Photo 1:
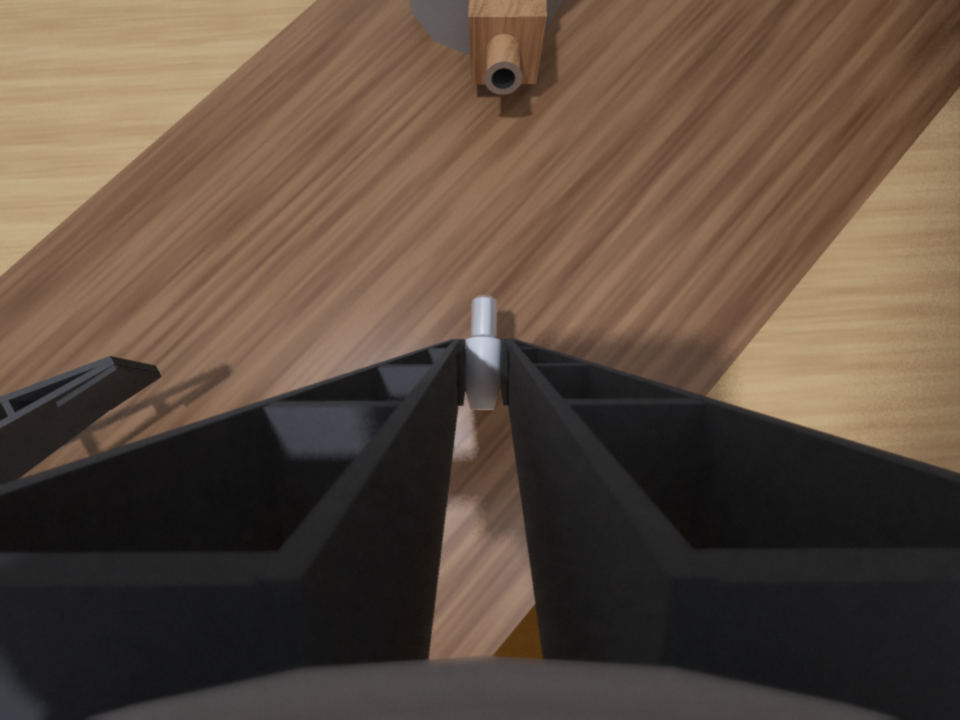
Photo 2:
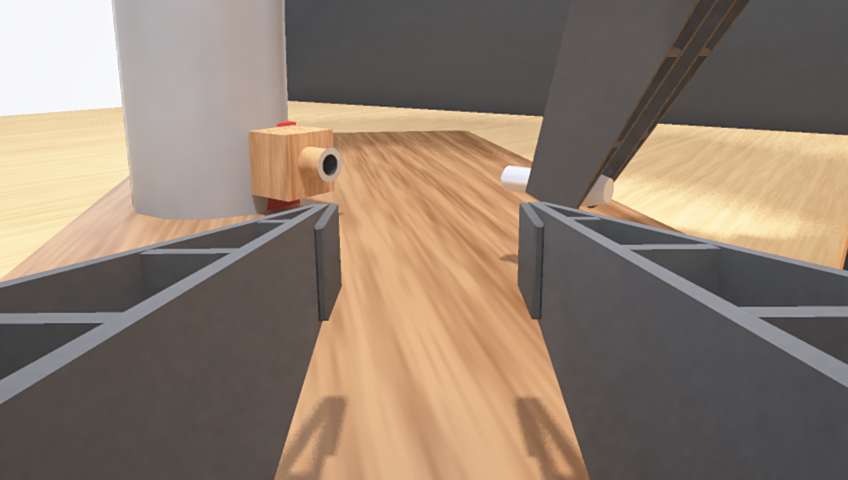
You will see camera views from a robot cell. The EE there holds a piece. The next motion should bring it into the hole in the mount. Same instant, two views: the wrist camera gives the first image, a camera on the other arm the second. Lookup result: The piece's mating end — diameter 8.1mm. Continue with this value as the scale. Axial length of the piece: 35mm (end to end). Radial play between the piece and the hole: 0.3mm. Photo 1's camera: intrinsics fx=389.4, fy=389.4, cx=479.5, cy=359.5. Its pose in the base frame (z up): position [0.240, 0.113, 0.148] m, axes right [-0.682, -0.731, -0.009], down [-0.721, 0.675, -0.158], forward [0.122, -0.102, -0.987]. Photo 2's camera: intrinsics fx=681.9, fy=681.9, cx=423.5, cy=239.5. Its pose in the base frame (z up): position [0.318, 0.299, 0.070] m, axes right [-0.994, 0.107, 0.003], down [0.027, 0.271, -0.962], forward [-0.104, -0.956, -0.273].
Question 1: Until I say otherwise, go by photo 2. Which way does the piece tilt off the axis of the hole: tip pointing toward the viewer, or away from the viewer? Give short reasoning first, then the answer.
If it were straight, the piece would be seen about 61° from end-on
It's seen about 59° from end-on
Its tail end leans 61 - 59 = 2° toward the viewer, so its tip points away from the viewer
=> away
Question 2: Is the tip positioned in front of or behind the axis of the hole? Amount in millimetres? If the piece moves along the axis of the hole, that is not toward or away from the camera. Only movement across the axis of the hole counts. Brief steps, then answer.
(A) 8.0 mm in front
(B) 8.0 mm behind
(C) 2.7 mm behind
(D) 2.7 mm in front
Photo 2: tip at (505, 177), hole at (330, 164)
Photo 1: tip at (484, 298), hole at (503, 78)
Let g be the gap along the axis, d the offset away from photo 2's camera, and s the offset downward in photo 2
s ≈ -3.9 mm
In photo 2 it looks 55.9 mm out along the axis: 0.72 g + 0.7 d + 0.01 s = 55.9
In photo 1 it looks -6.6 mm across the axis (right is positive): 0.96 d - 0.28 s = -6.6
Solving: g = 85.5 mm, d = -8.0 mm
=> A
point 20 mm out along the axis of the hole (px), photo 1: (503, 127)
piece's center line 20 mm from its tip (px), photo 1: (483, 359)
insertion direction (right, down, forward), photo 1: [0.00, -0.99, 0.16]
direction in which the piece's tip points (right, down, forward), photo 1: [0.03, -0.99, 0.17]
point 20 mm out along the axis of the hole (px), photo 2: (367, 170)
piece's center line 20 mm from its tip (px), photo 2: (561, 185)
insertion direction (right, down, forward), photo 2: [-0.80, -0.17, 0.58]
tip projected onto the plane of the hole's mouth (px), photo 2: (317, 153)
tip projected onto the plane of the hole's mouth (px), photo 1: (484, 65)
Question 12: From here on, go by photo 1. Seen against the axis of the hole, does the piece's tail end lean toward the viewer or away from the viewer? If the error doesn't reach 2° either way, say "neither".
neither
